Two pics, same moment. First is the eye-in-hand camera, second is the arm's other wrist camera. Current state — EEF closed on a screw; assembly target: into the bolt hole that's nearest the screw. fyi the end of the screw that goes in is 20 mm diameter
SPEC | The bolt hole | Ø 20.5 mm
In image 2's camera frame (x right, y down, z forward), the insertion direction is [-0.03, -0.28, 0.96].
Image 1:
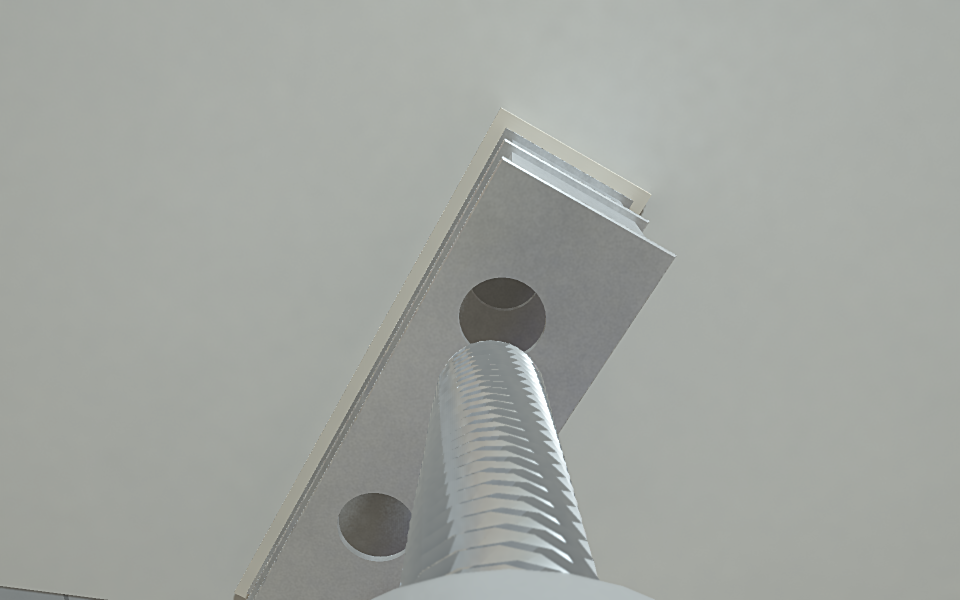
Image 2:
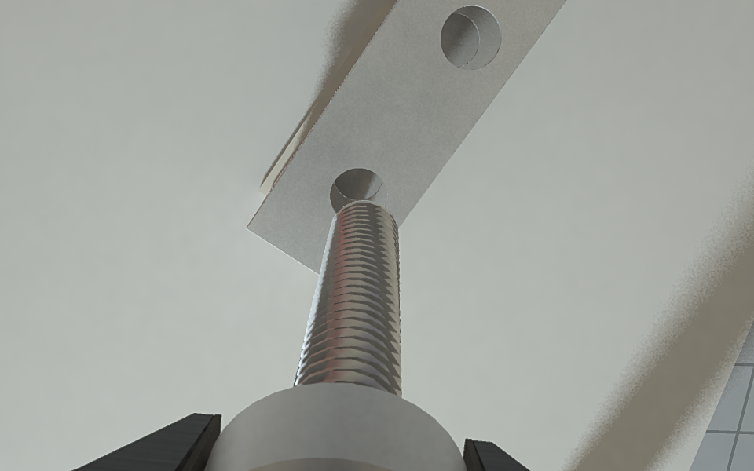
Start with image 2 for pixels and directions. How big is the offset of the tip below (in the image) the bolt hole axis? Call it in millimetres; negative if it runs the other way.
0.7

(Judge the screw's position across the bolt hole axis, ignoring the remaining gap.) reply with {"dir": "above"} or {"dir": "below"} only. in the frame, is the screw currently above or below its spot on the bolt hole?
{"dir": "below"}

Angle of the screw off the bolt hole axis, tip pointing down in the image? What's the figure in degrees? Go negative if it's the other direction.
-7

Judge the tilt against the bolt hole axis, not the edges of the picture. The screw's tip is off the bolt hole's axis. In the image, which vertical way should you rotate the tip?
Down

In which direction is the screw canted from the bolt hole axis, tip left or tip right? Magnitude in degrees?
Right, 3 degrees

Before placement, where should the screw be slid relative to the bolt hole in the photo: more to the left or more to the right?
It should be slid more to the left.

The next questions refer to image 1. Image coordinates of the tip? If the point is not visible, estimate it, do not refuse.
[490, 390]

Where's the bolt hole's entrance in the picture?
[502, 319]

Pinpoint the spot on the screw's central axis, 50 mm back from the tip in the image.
[495, 513]

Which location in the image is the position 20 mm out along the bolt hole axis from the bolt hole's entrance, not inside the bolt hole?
[500, 350]

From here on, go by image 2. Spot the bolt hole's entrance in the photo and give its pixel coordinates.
[358, 196]

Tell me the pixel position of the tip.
[364, 230]

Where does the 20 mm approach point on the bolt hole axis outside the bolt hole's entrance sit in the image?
[359, 210]

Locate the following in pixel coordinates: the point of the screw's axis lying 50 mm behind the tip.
[355, 321]

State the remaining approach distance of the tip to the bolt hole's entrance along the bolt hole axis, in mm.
41.3 mm

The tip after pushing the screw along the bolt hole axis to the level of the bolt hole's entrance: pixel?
[362, 198]

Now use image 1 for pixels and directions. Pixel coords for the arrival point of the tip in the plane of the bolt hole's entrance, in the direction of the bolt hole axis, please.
[495, 317]
